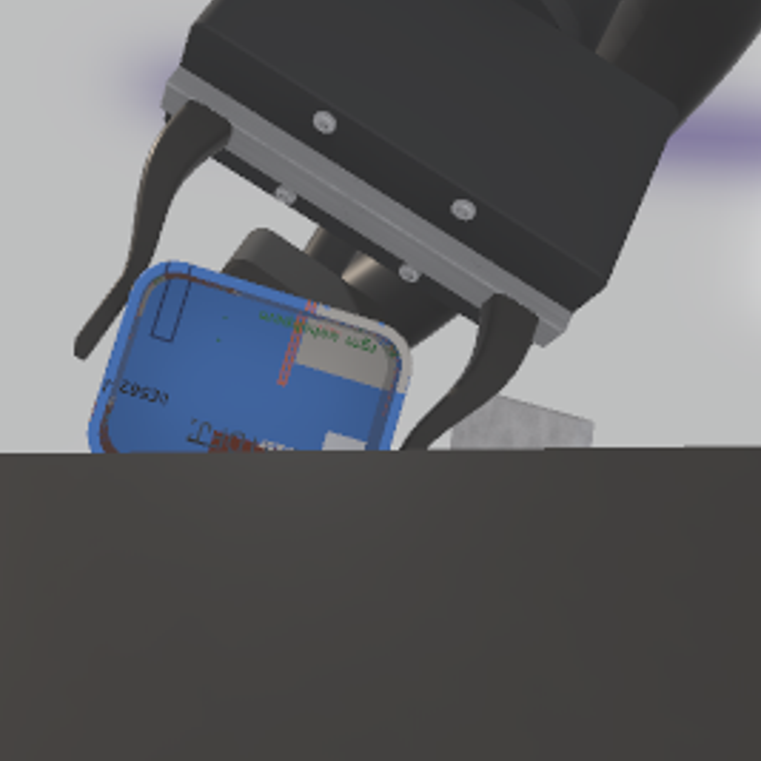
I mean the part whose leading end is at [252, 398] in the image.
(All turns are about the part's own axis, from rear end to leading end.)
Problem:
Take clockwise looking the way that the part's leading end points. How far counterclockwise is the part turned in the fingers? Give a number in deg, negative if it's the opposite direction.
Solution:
-15
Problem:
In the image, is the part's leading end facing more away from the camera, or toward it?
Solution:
Toward
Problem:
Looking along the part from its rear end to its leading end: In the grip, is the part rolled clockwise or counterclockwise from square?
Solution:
Clockwise
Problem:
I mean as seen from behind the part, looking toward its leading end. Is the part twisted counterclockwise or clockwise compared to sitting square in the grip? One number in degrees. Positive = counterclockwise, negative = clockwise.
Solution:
-15
